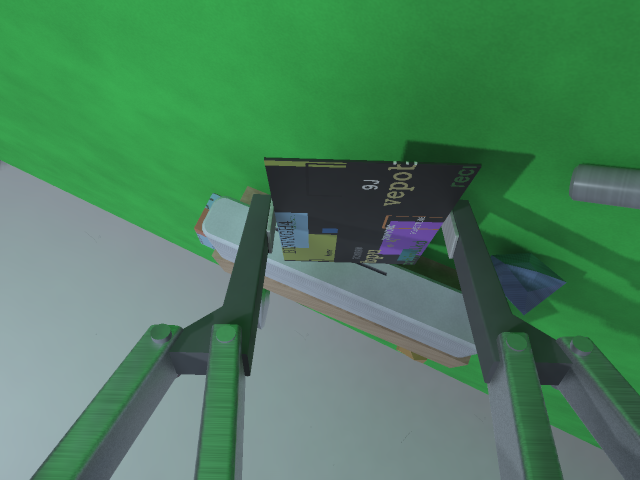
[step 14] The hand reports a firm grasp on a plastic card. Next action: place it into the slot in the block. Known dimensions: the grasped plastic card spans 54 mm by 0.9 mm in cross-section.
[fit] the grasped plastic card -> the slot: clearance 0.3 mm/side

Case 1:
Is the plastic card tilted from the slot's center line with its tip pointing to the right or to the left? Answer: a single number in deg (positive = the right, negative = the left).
-0.6

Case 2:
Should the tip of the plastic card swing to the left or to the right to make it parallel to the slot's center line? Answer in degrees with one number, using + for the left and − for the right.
-0.6

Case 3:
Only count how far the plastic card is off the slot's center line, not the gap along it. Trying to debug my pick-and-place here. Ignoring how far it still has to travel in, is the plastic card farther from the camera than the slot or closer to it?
Closer

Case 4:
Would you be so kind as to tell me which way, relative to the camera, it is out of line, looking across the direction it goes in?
Toward the camera

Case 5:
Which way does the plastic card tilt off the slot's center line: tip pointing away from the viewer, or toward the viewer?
Toward

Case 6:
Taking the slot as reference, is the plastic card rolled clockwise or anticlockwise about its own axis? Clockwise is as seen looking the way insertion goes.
Anticlockwise

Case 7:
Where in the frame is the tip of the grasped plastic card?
(349, 261)

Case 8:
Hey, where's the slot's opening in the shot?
(329, 250)

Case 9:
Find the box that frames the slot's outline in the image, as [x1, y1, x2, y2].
[274, 227, 385, 275]

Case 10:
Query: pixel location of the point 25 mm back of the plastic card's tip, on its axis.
(354, 242)

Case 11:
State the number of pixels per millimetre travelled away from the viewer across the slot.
2.2

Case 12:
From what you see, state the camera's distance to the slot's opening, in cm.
21.5 cm

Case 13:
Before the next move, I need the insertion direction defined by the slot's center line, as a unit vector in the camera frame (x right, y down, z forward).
[0.01, 0.30, 0.95]

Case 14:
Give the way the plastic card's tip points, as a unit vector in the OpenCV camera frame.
[-0.01, 0.33, 0.94]

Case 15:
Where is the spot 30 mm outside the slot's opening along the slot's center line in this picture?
(329, 229)

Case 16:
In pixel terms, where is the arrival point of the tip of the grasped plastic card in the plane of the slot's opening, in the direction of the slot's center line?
(348, 268)

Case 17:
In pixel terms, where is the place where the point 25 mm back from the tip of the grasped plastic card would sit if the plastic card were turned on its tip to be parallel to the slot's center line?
(353, 244)
